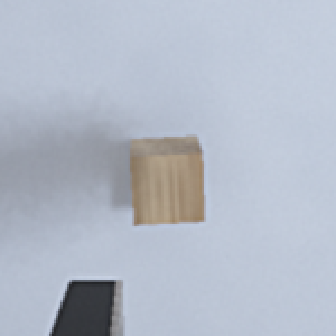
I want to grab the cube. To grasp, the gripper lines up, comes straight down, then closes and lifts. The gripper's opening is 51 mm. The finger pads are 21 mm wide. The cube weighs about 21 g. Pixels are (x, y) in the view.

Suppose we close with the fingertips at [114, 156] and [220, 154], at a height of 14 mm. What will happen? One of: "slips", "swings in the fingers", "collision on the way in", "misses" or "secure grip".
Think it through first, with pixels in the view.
Way in: clear.
The fingers overlap it by 19 mm from their tips.
Width at the pads: 32 mm
Once gripped, the pads press on it head-on.
Weight: about 21 g
Center of mass: [166, 178], 11 mm horizontally from the middle of where it's gripped
The pads can hold that.
Answer: secure grip
